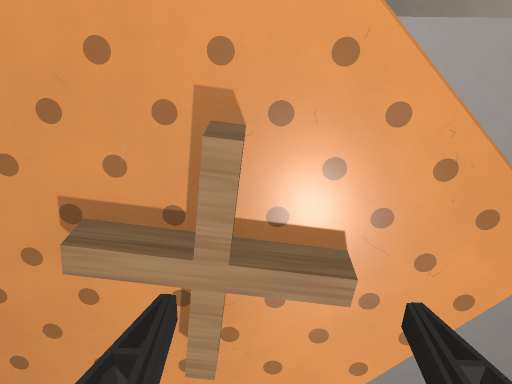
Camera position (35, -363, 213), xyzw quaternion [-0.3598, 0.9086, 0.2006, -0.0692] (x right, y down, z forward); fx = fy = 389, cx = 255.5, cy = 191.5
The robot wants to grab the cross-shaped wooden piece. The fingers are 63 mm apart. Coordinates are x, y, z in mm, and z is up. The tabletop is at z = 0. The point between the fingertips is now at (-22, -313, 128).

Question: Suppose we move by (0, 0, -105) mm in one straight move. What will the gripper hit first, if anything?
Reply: The cross-shaped wooden piece

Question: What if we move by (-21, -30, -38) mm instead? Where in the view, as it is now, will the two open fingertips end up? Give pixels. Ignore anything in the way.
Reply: (297, 218) and (473, 224)

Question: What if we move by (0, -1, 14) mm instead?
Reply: (168, 341) and (425, 350)

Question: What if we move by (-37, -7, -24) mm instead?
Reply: (285, 307) and (462, 313)

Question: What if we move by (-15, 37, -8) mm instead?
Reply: (150, 376) and (336, 382)

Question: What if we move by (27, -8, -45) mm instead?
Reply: (159, 167) and (334, 172)

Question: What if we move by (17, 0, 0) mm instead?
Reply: (127, 272) and (363, 280)
